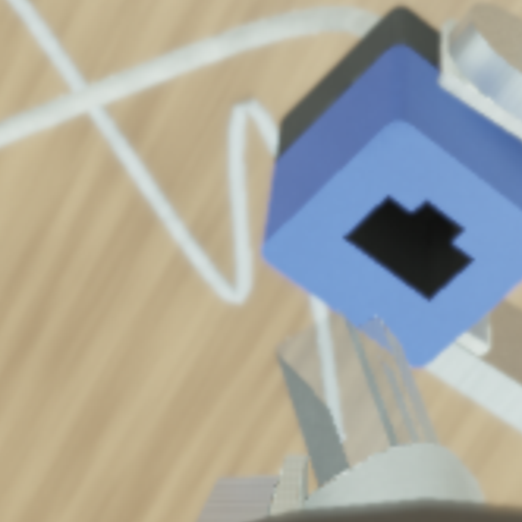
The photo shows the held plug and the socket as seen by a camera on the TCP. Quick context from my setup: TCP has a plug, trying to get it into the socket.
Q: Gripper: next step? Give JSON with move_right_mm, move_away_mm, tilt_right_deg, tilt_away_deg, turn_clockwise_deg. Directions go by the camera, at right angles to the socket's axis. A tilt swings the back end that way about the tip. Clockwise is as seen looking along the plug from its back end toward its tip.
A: {"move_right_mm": 6.8, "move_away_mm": 8.3, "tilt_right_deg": -19, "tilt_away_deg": -13, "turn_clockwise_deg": -22}
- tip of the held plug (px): [334, 358]
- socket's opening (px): [409, 248]
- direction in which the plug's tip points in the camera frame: [-0.31, -0.57, 0.76]
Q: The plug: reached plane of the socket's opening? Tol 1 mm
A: no
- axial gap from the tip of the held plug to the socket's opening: 28.3 mm
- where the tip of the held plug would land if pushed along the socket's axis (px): [346, 179]
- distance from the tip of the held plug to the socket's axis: 10.8 mm
